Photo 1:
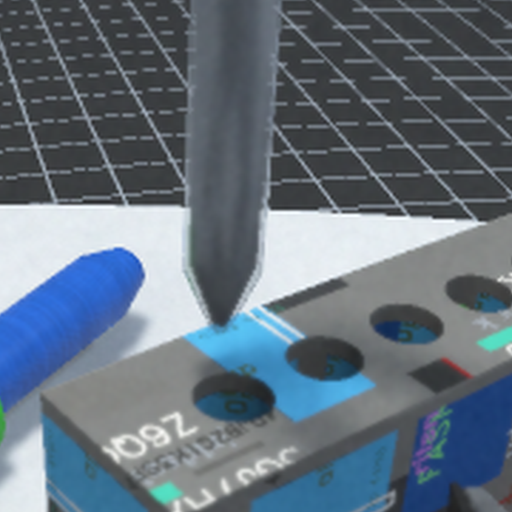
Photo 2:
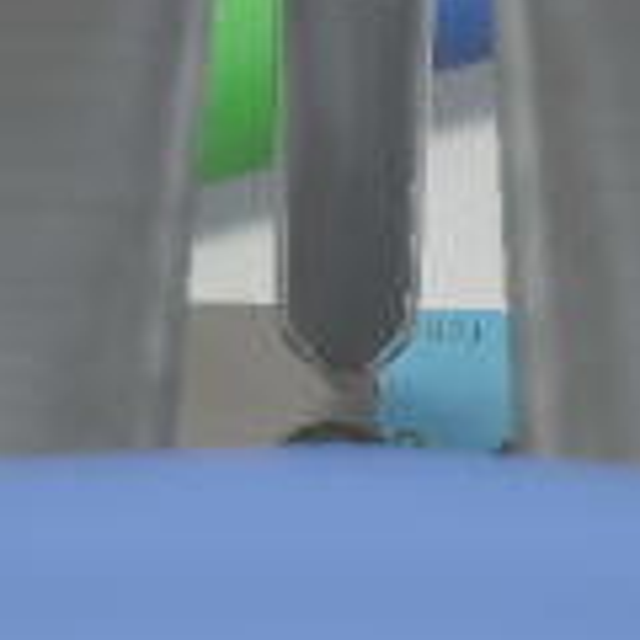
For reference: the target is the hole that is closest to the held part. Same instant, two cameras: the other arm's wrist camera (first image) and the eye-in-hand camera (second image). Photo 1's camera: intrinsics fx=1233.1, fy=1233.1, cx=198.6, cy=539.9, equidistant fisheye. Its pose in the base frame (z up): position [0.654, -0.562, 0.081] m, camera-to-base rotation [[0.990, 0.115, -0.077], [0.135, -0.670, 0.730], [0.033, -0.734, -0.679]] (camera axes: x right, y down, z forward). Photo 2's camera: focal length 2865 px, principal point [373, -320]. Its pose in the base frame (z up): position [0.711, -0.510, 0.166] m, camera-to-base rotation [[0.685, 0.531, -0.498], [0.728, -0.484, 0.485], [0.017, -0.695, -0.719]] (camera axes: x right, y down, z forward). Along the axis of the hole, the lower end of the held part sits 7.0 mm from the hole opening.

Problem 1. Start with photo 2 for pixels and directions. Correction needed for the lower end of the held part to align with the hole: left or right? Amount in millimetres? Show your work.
Bottom at [346, 377], hole at [331, 489]
Gap along the axis ≈ 7.0 mm
Pushed straight in, it lands at [345, 433]
Its miss has a component of 12.8 px right
Scale that way ≈ 15.42 px/mm
Offset = 12.8 / 15.42 = 0.8 mm
=> 0.8 mm left
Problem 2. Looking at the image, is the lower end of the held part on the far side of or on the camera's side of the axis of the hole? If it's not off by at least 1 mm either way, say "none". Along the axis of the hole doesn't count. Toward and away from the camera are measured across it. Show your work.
Photo 2: bottom at [346, 377], hole at [331, 489]
Photo 1: bottom at [219, 328], hole at [233, 397]
Let g be the gap along the axis, d the offset away from photo 2's camera, and s the offset to the right in photo 2
s ≈ 0.8 mm
In photo 2 it looks 6.9 mm out along the axis: 0.47 g + 0.88 d = 6.9
In photo 1 it looks 7.8 mm out along the axis: 0.81 g + 0.44 d + 0.39 s = 7.8
Solving: g = 7.0 mm, d = 4.1 mm
=> far side
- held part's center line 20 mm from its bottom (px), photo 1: [227, 169]
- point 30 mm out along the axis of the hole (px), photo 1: [247, 159]
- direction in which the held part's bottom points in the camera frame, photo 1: [-0.03, 0.73, 0.68]
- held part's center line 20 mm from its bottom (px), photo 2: [349, 199]
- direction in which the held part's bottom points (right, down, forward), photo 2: [-0.02, 0.70, 0.72]
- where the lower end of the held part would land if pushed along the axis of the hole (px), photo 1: [217, 378]
